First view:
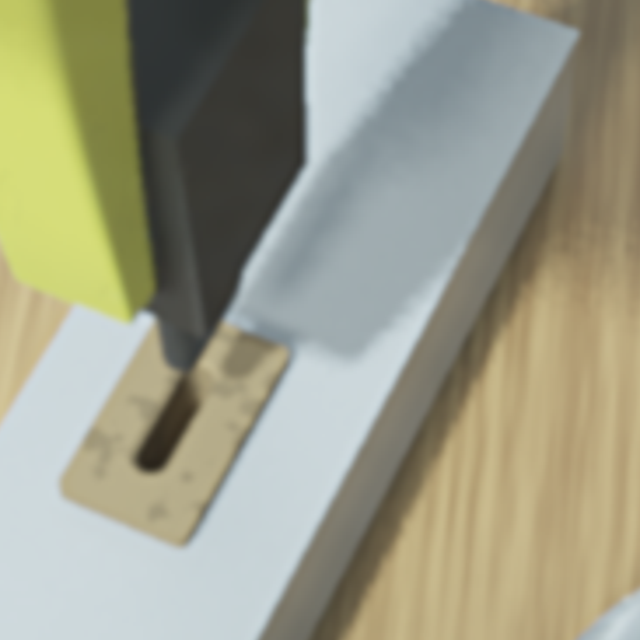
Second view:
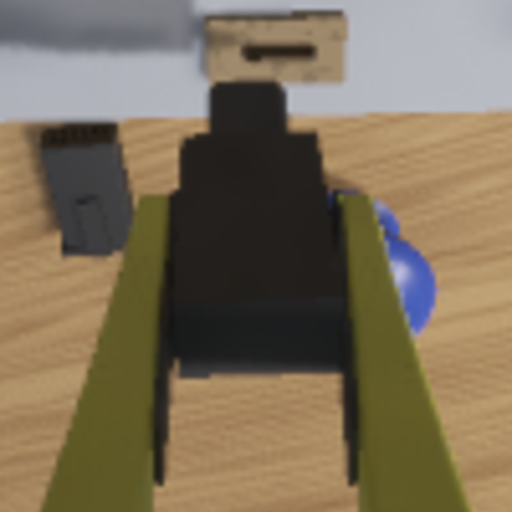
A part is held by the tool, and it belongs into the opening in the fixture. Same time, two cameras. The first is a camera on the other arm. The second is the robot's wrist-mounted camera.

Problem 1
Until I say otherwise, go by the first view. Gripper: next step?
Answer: Move the part 4.0 mm left and 3.5 mm toward the camera. Then push it straight in.
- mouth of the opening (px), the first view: (174, 416)
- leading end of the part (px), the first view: (204, 325)
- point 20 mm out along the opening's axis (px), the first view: (156, 306)
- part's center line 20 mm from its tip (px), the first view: (187, 205)
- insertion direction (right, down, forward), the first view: [0.03, 0.45, 0.89]
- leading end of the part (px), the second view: (245, 87)
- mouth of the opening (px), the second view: (276, 53)
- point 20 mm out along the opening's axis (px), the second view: (281, 137)
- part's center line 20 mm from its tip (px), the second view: (250, 179)
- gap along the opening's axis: 9.9 mm
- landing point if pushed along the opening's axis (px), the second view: (245, 47)
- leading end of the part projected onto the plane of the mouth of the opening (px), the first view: (211, 379)
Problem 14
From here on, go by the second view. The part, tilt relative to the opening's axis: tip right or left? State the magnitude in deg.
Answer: 1 degree left
